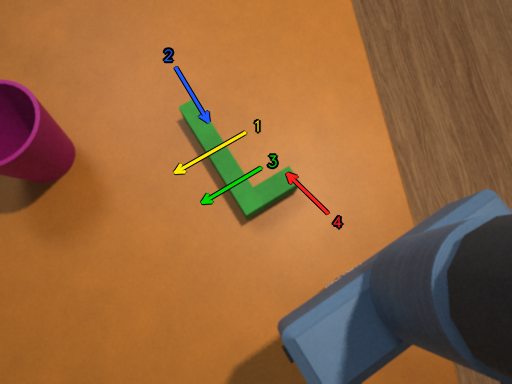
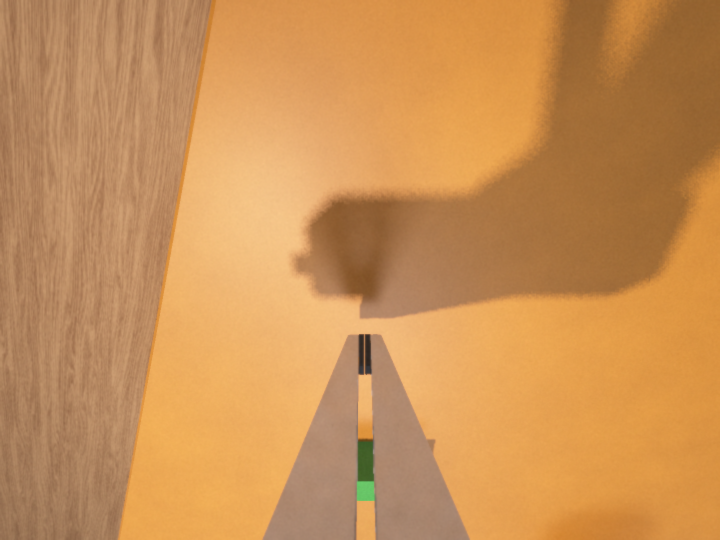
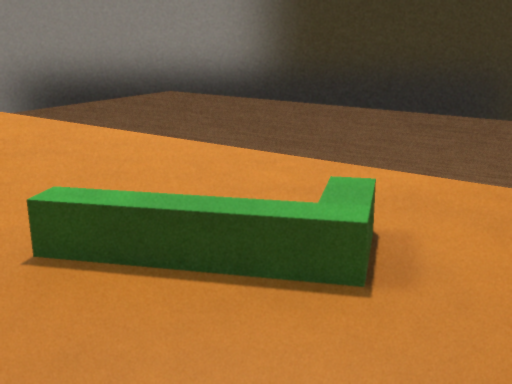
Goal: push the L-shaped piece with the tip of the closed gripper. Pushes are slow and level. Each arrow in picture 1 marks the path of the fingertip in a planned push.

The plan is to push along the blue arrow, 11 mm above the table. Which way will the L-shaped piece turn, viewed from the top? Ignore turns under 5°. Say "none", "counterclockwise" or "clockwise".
none
